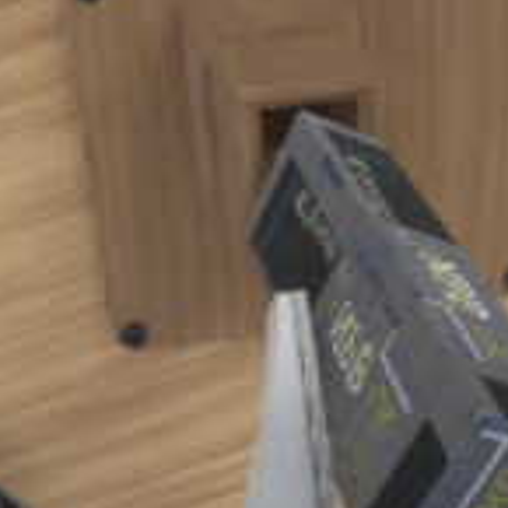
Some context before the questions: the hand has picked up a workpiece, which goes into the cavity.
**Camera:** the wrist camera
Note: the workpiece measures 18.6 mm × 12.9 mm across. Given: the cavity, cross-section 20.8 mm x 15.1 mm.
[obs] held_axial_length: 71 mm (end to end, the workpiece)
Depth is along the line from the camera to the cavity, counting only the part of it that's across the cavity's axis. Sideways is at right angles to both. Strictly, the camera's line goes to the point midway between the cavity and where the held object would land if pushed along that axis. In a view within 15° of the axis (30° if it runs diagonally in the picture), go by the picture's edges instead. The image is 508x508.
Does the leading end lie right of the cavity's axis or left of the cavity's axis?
left
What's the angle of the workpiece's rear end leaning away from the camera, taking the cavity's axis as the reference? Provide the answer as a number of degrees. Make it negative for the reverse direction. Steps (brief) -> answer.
If it were straight, the workpiece would be seen about 26° from end-on
It's seen about 27° from end-on
Its rear end leans 27 - 26 = 1° away from the camera, so its leading end points towards the camera
Answer: 1
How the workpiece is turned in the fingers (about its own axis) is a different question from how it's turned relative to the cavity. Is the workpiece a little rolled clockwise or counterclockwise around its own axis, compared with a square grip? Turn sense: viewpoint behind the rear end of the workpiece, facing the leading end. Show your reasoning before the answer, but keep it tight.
Across its leading end, its midline runs from (285, 234) to (338, 126)
Square in the fingers, that would run from (306, 238) to (316, 122)
So it's rolled about 21° clockwise
Answer: clockwise
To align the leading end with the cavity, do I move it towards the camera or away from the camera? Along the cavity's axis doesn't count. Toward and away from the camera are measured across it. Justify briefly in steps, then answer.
Leading end at (311, 181), cavity at (315, 172)
Gap along the axis ≈ 7.7 mm
Pushed straight in, it lands at (300, 162)
Its miss has a component of 16.7 px towards the camera
Scale that way ≈ 6.06 px/mm
Offset = 16.7 / 6.06 = 2.8 mm
Answer: away
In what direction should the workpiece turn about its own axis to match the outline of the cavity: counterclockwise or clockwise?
counterclockwise
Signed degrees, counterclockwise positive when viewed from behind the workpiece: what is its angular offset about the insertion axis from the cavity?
-29
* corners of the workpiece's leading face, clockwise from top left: (300, 112), (375, 141), (321, 247), (248, 221)
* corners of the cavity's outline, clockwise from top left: (261, 113), (361, 101), (365, 228), (270, 241)
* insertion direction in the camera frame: [0.00, -0.34, 0.94]
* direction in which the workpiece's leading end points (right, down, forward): [-0.01, -0.35, 0.94]
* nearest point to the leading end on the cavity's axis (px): (326, 192)
